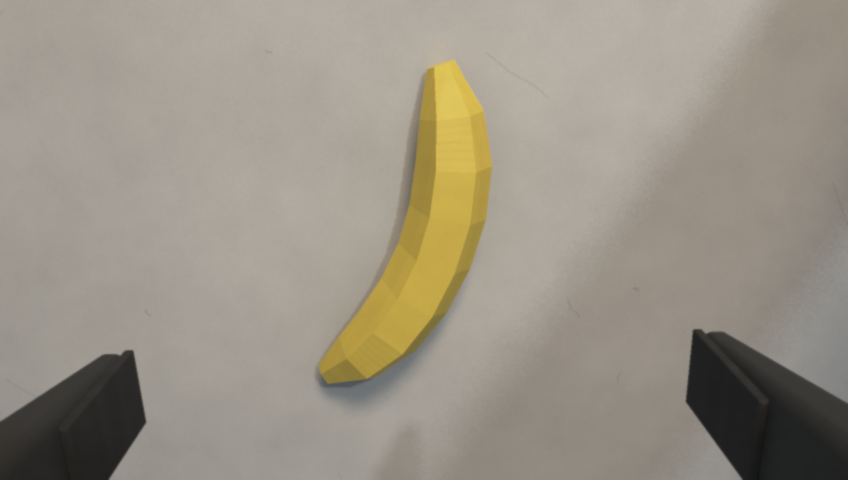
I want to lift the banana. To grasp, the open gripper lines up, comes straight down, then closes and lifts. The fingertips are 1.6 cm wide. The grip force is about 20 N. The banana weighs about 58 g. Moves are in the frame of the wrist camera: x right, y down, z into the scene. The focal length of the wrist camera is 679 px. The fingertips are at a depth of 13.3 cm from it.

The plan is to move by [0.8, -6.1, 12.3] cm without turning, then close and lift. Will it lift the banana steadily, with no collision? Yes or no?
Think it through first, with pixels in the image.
Open fingertips: [300, 152] and [583, 142]
Their height above the table: 0.7 cm
Way in: clear.
The fingers overlap it by 1.8 cm from their tips.
Width at the pads: 2.8 cm
Once gripped, the pads press on it head-on.
Weight: about 58 g
Center of mass: [421, 250], 3.9 cm horizontally from the middle of where it's gripped
The pads can hold that.
Answer: Yes

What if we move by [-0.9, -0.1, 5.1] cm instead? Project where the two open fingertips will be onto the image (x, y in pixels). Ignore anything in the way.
[186, 341] and [581, 327]
